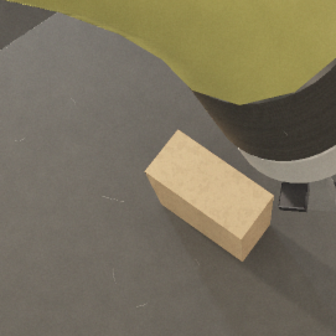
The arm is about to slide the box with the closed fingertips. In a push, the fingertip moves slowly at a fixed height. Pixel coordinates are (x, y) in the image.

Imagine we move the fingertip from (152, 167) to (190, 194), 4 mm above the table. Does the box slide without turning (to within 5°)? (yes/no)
yes
